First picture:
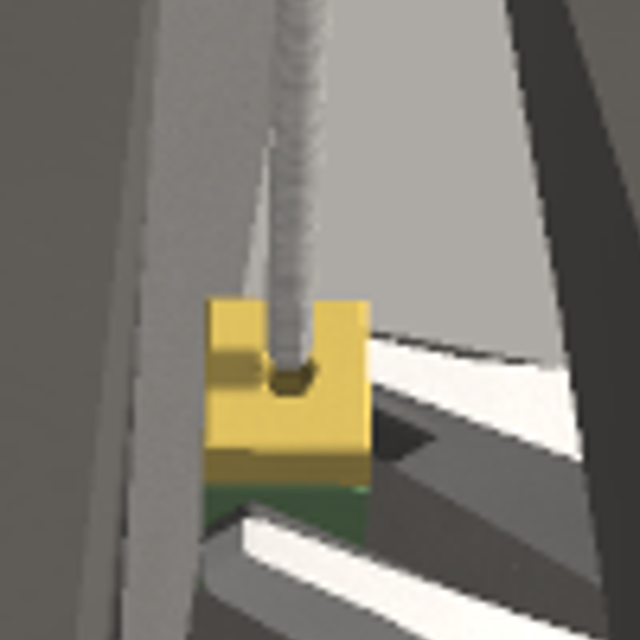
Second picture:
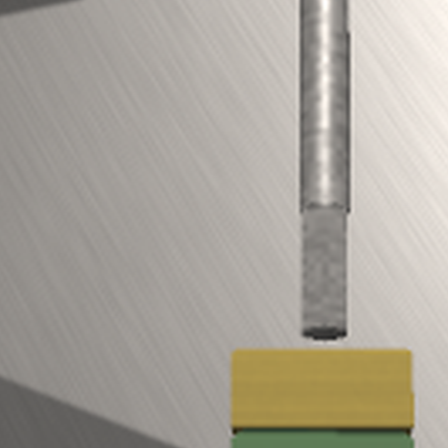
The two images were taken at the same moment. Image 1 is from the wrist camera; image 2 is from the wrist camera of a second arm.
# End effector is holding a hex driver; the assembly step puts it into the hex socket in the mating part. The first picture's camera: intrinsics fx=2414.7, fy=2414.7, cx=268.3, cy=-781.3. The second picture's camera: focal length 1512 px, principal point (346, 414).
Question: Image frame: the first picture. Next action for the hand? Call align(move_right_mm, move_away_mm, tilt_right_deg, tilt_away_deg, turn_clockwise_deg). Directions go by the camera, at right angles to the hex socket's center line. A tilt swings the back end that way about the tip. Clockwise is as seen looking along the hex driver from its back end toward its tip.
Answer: align(-0.1, -0.1, 0, 0, 0)
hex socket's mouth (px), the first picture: (287, 370)
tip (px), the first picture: (288, 350)
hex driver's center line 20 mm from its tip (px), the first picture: (294, 208)
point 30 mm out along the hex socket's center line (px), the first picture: (295, 154)
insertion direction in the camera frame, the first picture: [-0.02, 0.82, 0.57]
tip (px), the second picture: (324, 335)
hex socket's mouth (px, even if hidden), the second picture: (322, 370)
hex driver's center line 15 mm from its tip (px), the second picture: (324, 151)
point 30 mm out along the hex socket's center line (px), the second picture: (323, 8)
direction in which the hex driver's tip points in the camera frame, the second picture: [0.00, 0.98, -0.21]
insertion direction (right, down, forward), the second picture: [0.00, 0.98, -0.21]
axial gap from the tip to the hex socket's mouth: 2.7 mm
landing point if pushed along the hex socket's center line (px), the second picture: (324, 369)
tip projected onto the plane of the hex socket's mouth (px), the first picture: (287, 368)
